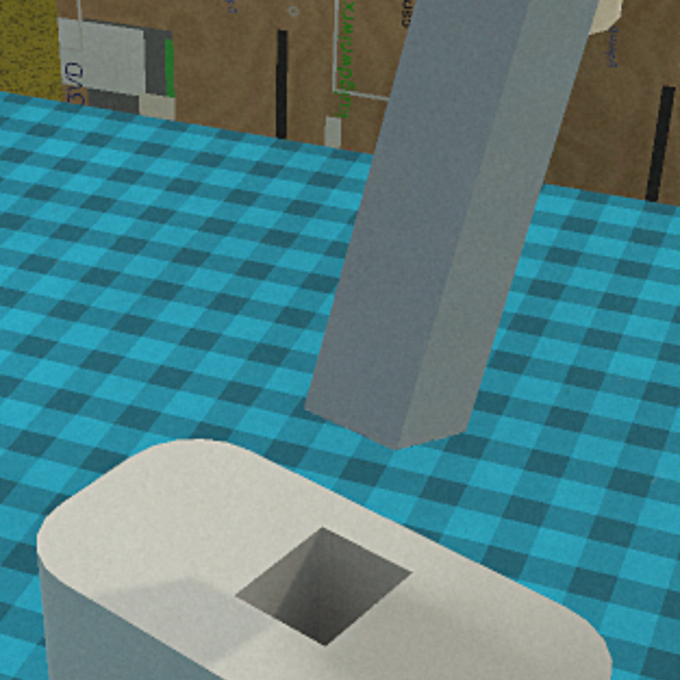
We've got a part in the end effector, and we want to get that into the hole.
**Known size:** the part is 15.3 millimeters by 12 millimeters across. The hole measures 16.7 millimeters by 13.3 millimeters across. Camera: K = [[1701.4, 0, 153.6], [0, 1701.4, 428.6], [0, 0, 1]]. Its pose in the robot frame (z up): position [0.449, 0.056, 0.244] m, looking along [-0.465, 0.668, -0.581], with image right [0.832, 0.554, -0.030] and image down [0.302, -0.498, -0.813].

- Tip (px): [385, 421]
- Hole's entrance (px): [323, 584]
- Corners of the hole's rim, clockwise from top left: [233, 595], [322, 526], [412, 572], [325, 646]
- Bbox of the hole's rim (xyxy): [233, 526, 412, 646]
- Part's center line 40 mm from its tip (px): [490, 62]
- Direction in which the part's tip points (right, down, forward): [-0.23, 0.92, 0.32]
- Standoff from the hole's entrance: 22 mm
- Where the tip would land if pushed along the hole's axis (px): [376, 572]
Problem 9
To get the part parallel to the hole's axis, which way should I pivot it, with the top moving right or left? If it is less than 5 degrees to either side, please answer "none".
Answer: Left
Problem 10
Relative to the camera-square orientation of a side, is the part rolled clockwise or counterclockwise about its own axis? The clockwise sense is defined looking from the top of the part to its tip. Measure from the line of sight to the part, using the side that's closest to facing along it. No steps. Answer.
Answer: Clockwise
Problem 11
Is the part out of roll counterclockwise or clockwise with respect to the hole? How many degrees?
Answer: Counterclockwise, 2 degrees
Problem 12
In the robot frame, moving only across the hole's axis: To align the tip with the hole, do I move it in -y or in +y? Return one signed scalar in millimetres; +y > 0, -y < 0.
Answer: -5
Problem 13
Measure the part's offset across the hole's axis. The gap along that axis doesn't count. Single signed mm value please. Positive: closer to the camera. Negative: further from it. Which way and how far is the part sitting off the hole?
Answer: -3
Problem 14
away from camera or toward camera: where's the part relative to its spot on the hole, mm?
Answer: away from camera, 3 mm
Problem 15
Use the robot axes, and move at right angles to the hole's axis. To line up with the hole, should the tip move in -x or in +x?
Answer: -x
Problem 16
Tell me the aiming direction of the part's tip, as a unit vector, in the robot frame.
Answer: [-0.06, -0.37, -0.93]
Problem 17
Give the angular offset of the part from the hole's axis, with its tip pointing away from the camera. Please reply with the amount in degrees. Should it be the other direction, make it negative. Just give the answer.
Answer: -18
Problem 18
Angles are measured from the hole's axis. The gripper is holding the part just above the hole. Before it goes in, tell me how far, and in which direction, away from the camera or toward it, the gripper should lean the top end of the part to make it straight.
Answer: 18 degrees, toward the camera
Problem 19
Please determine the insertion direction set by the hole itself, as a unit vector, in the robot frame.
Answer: [0.00, 0.00, -1.00]
